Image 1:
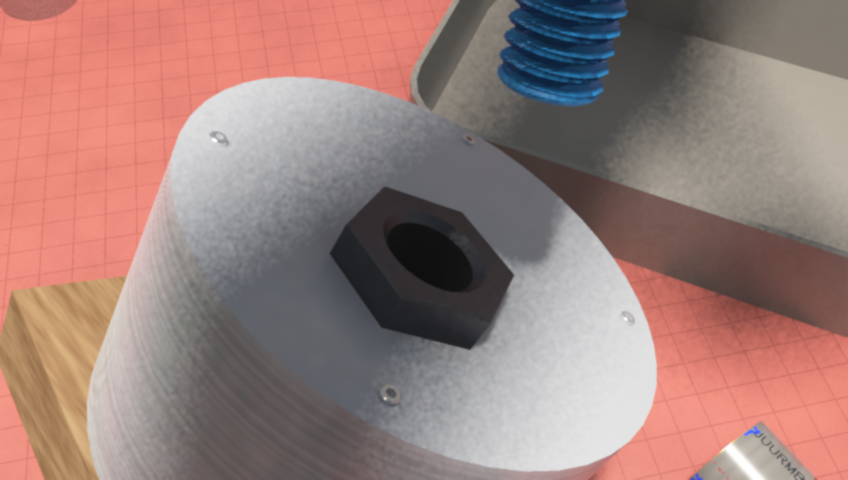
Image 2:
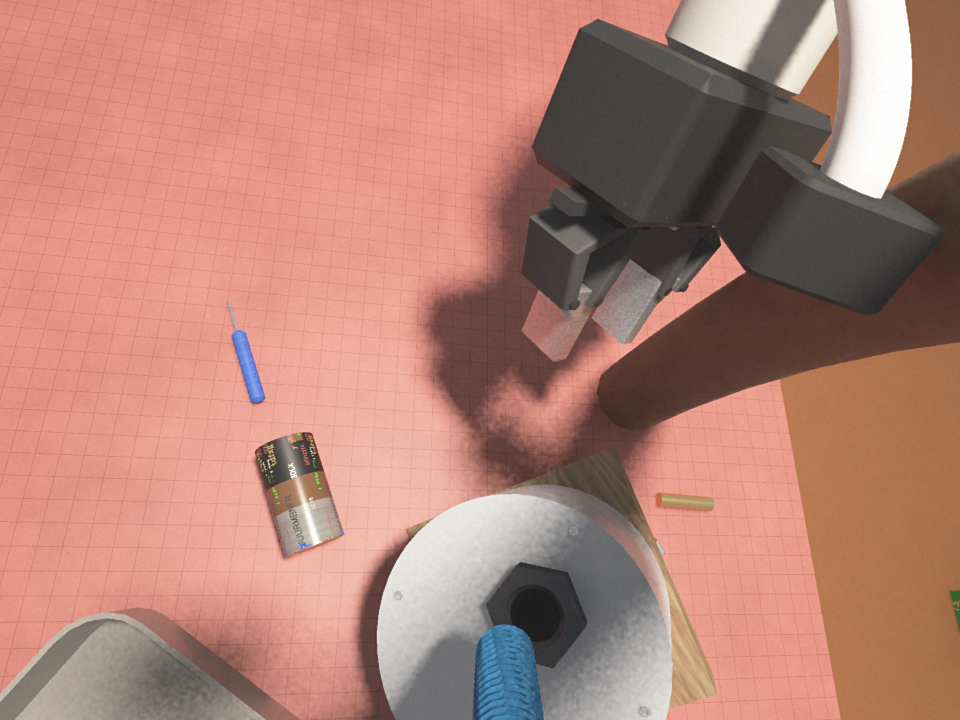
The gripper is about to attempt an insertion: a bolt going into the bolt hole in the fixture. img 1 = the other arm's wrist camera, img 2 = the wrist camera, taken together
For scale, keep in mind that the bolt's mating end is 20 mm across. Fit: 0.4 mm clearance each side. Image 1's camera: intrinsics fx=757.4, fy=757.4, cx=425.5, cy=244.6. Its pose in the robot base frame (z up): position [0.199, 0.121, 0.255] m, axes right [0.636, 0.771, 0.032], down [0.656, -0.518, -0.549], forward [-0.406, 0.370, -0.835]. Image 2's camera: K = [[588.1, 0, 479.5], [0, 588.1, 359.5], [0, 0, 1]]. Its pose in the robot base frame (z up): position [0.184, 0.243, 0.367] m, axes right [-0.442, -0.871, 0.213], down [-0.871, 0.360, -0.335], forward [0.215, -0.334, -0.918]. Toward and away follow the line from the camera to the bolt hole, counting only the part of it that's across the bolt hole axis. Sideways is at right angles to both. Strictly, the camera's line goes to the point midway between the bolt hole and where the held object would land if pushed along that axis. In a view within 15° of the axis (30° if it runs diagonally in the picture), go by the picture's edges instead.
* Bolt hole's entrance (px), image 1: (435, 249)
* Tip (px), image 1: (547, 85)
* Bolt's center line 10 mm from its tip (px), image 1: (561, 32)
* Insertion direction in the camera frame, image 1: [-0.46, 0.70, 0.54]
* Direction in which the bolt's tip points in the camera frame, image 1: [-0.17, 0.82, 0.55]
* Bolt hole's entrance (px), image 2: (533, 616)
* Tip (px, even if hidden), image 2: (504, 652)
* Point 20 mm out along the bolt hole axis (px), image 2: (522, 630)
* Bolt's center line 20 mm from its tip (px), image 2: (506, 685)
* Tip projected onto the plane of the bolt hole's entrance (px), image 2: (531, 617)
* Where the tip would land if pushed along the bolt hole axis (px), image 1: (437, 248)
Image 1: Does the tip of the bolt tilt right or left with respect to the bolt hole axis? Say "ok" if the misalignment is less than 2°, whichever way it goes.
Right
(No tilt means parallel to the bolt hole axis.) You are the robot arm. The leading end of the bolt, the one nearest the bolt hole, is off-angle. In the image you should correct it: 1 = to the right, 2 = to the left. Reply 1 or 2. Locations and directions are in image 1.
2
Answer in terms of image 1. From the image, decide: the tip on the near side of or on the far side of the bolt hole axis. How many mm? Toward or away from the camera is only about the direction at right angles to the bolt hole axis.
1.0 mm to the far side
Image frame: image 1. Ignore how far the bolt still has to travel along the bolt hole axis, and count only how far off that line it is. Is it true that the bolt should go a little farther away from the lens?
No
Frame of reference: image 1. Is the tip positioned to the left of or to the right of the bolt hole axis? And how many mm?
0.2 mm right
